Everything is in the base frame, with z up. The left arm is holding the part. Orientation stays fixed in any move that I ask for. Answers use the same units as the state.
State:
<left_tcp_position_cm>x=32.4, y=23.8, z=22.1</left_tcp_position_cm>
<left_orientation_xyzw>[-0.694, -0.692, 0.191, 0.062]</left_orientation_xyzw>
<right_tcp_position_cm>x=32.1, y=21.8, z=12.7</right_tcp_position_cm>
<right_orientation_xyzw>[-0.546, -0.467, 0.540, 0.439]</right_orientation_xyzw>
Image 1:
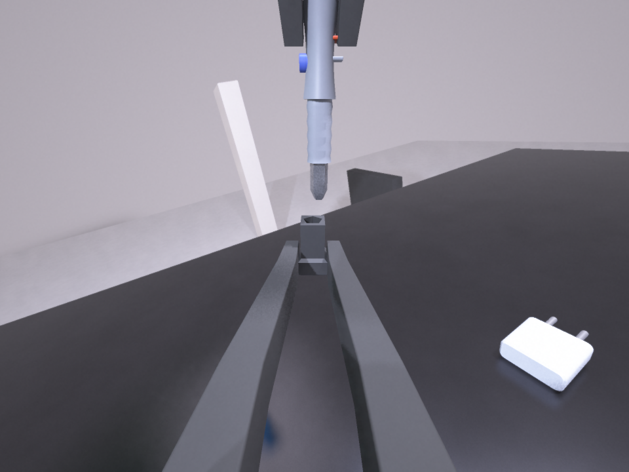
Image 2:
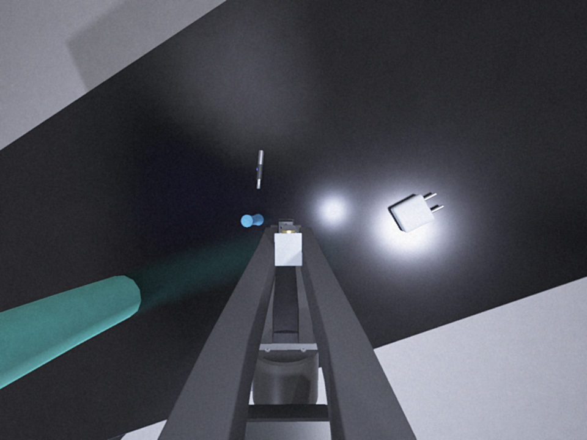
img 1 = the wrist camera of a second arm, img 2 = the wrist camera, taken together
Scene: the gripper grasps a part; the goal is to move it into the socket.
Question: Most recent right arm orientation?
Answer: [-0.546, -0.467, 0.540, 0.439]
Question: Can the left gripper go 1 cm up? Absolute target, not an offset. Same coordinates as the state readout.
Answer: x=32.4, y=23.8, z=23.1
